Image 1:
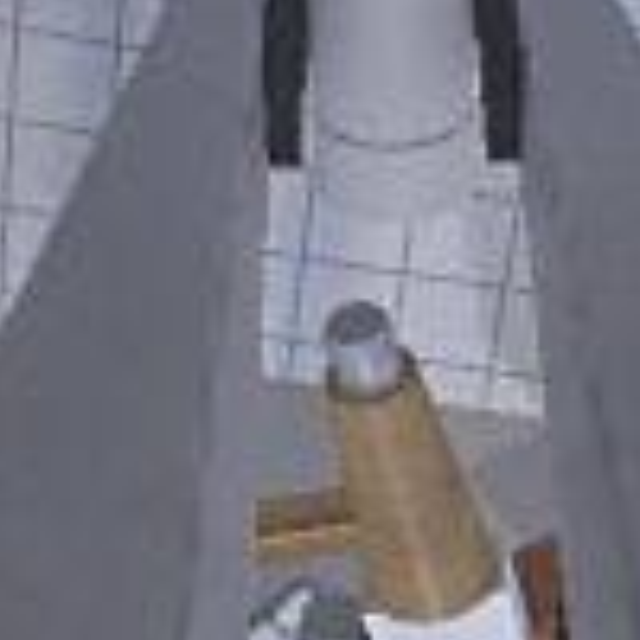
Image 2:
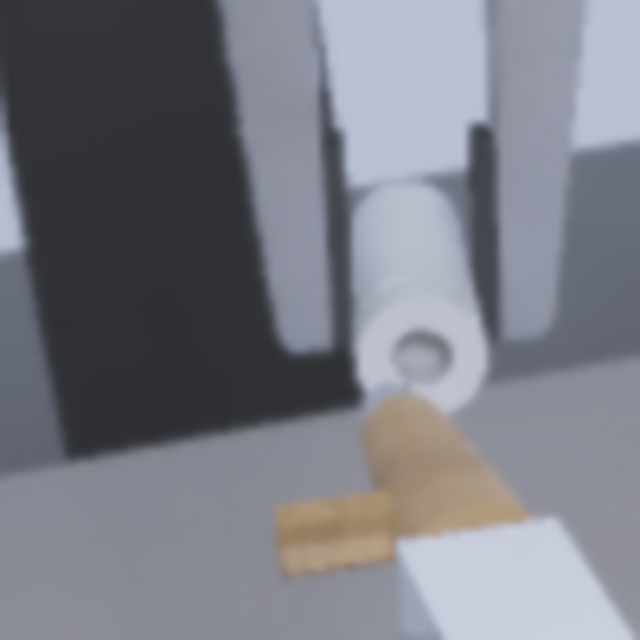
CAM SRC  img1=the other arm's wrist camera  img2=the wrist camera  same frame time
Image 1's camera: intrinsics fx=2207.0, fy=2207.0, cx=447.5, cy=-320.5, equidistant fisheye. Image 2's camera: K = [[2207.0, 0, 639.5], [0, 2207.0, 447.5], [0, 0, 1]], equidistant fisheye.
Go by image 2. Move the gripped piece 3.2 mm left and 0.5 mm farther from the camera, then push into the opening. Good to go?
Not yet. That move goes the wrong way. Swing the gripped piece's tail end 11° left and 5° closer to the camera, pivoting on its tip. Shift the gripped piece 3.2 mm right and 0.5 mm farther from the camera. Then push it straight in.
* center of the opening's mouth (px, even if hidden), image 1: (395, 180)
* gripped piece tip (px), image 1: (355, 322)
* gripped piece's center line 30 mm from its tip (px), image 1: (438, 590)
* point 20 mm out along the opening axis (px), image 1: (401, 402)
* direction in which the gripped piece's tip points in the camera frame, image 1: [-0.20, -0.89, -0.41]
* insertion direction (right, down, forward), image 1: [-0.01, -0.94, -0.33]
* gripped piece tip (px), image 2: (389, 407)
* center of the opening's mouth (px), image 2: (421, 358)
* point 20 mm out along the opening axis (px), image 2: (433, 445)
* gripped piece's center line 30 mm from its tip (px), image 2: (485, 584)
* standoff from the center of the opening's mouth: 12.1 mm
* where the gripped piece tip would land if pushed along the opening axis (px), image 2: (384, 357)
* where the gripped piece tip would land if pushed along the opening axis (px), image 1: (349, 184)
